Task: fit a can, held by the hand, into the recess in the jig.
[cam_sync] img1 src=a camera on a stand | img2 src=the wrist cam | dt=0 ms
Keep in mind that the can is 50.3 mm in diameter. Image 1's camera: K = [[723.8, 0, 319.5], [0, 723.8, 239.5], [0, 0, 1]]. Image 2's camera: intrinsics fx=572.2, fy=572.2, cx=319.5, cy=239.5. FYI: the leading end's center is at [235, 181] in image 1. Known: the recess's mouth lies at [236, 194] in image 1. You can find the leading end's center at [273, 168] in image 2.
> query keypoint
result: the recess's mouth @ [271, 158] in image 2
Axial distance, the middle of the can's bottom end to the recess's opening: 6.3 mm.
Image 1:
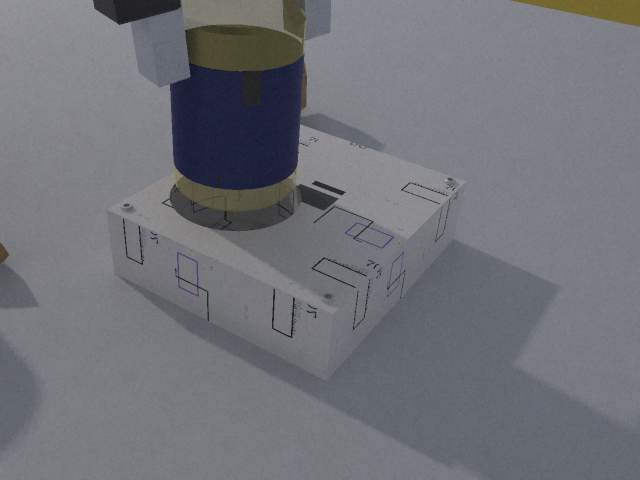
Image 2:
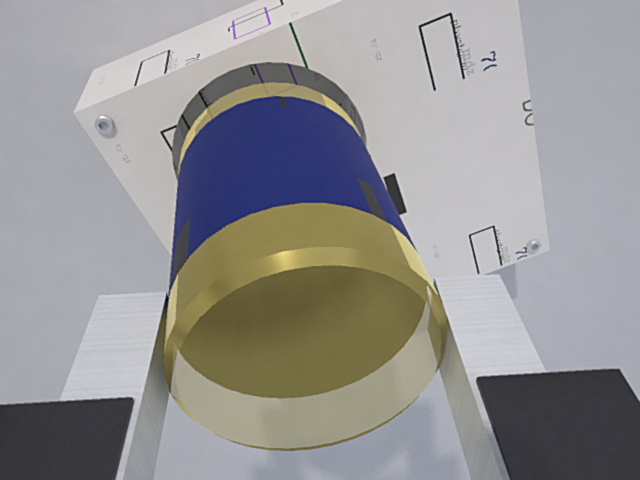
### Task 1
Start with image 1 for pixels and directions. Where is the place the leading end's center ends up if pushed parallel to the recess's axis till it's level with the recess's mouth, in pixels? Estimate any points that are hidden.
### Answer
[235, 194]
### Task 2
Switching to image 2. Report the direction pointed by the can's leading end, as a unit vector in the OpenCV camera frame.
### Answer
[-0.16, -0.58, 0.80]
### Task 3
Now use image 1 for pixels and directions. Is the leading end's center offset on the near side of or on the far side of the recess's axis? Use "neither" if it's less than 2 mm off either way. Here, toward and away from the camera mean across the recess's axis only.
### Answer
neither
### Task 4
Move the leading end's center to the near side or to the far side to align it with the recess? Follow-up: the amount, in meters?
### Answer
Near side, 0.0001 m
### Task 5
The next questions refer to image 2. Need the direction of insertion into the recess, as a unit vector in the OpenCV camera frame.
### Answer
[-0.15, -0.58, 0.80]
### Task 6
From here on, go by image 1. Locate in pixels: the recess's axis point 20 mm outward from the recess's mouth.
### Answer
[236, 152]
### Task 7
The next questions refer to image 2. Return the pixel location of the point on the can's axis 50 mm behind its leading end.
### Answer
[296, 286]
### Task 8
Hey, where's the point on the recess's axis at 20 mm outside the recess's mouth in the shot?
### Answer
[278, 195]
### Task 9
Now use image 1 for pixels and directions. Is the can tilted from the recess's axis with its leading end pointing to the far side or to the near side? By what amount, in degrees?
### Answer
0°
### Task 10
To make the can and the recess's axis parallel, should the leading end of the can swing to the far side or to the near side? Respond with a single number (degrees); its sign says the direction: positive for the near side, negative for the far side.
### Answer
0
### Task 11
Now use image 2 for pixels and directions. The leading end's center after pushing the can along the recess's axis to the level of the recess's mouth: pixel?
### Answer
[271, 157]
